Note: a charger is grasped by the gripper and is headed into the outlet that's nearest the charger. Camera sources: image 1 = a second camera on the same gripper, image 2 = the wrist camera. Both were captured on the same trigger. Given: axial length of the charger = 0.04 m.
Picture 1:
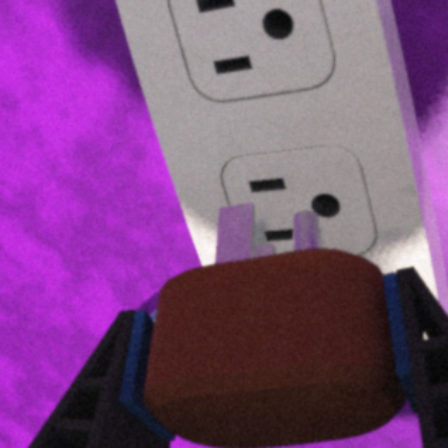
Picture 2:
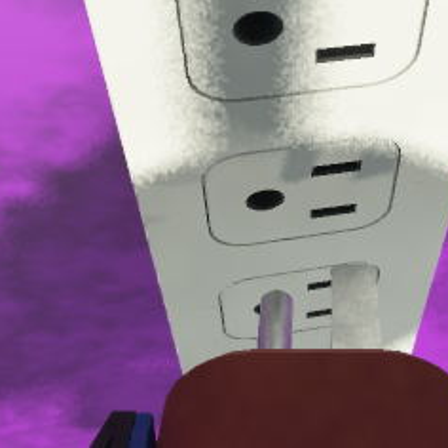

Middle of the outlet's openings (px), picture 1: [298, 208]
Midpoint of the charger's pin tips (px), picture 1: [274, 222]
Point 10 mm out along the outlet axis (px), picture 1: [287, 235]
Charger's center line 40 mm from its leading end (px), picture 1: [274, 420]
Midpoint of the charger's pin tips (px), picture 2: [317, 299]
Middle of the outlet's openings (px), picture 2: [302, 195]
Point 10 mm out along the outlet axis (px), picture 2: [312, 258]
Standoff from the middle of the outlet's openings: 13.6 mm
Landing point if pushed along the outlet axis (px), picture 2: [303, 212]
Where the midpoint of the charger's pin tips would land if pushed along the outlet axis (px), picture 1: [291, 186]
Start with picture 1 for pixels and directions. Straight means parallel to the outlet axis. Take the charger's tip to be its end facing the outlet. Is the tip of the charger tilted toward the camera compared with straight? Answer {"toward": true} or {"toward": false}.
{"toward": true}
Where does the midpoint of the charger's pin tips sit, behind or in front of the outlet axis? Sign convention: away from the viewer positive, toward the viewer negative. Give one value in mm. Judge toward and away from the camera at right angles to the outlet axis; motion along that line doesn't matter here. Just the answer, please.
-4.5
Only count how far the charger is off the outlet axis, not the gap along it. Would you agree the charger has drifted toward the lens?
Yes
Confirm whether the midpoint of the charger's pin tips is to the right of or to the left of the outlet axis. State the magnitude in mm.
Left, 3.1 mm
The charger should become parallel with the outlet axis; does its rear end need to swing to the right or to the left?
Left
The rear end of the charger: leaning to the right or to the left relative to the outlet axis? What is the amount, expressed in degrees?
Right, 17.7 deg
